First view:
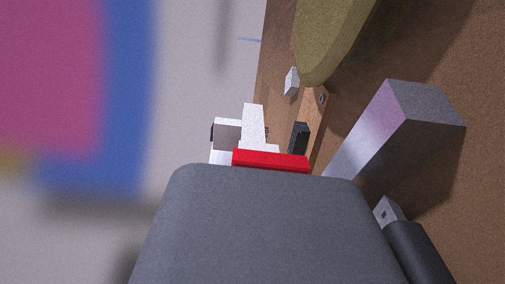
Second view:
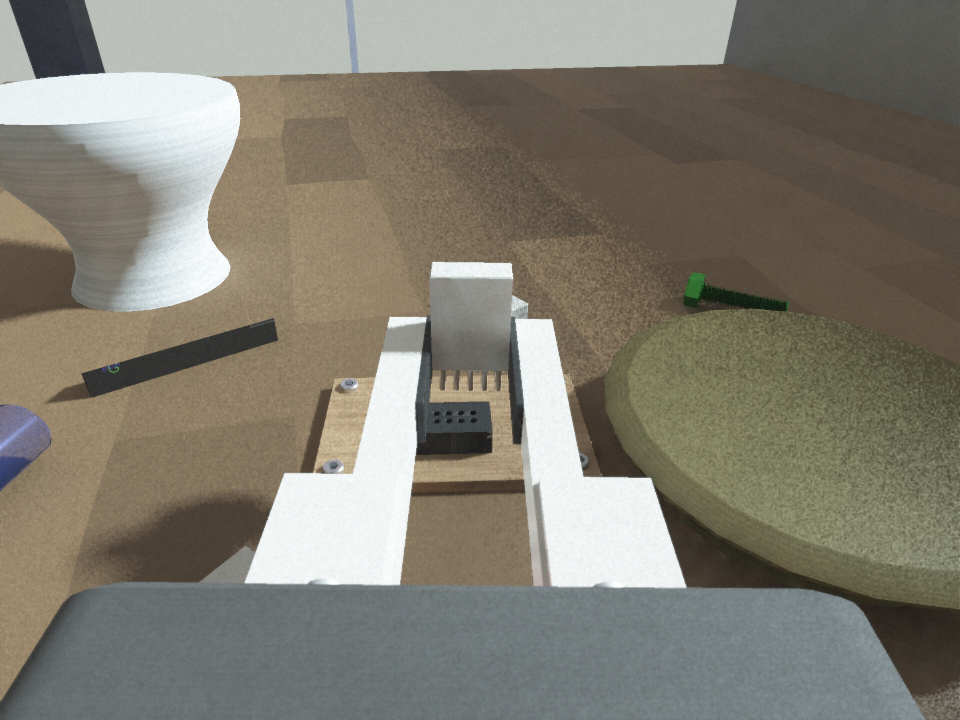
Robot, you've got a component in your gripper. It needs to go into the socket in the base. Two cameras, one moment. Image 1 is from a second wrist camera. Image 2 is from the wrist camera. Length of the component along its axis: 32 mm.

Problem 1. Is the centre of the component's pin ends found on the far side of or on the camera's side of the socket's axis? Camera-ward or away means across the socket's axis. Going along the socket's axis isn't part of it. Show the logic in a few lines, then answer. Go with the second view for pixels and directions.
The second view: leading end at [470, 385], socket at [448, 416]
The first view: leading end at [266, 139], socket at [292, 141]
Let g be the gap along the axis, d the offset away from the second view's camera, and s the offset to the right in the second view
s ≈ 5.8 mm
In the second view it looks 8.0 mm out along the axis: 0.78 g + 0.63 d - 0.01 s = 8.0
In the first view it looks 15.6 mm out along the axis: 0.97 g + 0.2 d - 0.12 s = 15.6
Solving: g = 19.0 mm, d = -10.8 mm
Answer: Camera's side
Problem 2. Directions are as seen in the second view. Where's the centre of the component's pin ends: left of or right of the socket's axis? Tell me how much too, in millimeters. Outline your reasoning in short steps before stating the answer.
Leading end at [470, 385], socket at [448, 416]
Gap along the axis ≈ 19.1 mm
Pushed straight in, it lands at [469, 442]
Its miss has a component of 20.9 px right
Scale that way ≈ 3.58 px/mm
Offset = 20.9 / 3.58 = 5.8 mm
Answer: Right, 5.8 mm
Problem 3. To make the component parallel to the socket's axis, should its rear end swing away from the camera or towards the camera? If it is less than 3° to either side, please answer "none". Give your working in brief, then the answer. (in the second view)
If it were straight, the component would be seen about 54° from end-on
It's seen about 54° from end-on
Its rear end leans 54 - 54 = 0°
Answer: none
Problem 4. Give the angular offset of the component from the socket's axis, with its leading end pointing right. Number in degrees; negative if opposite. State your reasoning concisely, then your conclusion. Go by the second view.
Leading end at [470, 385]
30 mm back along its center line: [471, 278]
If it were straight, that would be at [471, 278]
The difference has a component of 0.5 px left
At about 4.38 px/mm, that's 0.5 / 4.38 = 0.1 mm
Its rear end leans asin(0.1 / 30) = 0° that way
Answer: 0
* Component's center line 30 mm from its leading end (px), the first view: [217, 133]
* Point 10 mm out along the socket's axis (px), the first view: [277, 139]
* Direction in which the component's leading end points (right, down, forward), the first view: [0.99, 0.11, 0.08]
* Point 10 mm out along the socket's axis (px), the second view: [448, 388]
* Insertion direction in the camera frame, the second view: [-0.02, 0.83, 0.55]
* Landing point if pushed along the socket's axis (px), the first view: [296, 143]
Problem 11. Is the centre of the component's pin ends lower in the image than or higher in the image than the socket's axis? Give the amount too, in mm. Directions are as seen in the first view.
Lower, 0.6 mm
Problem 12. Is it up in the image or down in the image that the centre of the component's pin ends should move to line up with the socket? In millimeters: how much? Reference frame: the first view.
Up, 0.6 mm
